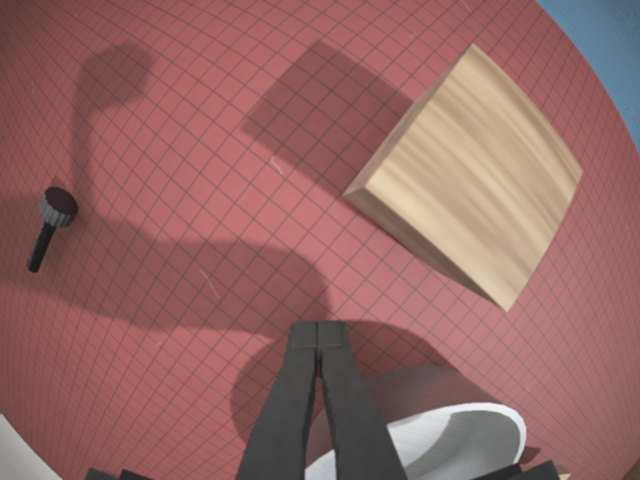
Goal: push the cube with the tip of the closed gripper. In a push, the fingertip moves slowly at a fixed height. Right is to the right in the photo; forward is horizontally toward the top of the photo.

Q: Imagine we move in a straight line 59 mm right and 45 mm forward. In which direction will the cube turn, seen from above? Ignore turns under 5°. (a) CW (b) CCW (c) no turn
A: b

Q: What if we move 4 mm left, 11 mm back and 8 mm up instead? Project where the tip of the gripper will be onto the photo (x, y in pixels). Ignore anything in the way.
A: (309, 368)

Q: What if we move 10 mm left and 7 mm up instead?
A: (293, 345)

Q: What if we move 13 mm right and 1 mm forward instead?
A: (346, 335)
